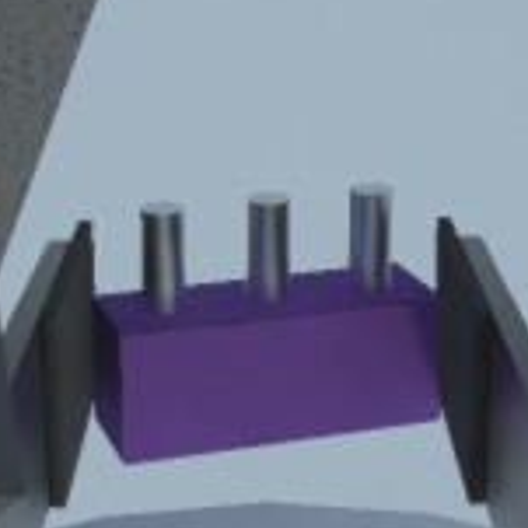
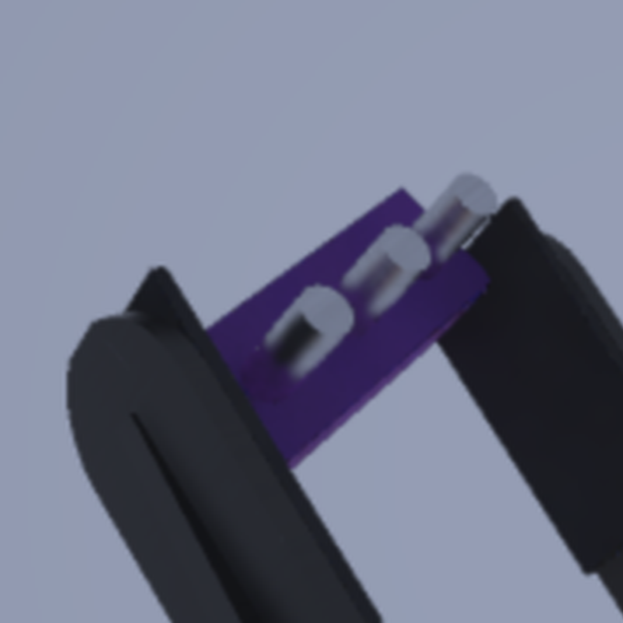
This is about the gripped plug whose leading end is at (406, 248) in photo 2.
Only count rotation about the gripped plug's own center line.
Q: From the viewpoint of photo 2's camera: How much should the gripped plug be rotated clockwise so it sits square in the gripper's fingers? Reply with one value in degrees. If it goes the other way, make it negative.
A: 19

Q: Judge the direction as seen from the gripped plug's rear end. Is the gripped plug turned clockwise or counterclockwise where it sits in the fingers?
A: Clockwise

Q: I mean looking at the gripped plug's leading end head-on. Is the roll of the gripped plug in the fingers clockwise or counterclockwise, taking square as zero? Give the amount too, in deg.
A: 19° counterclockwise
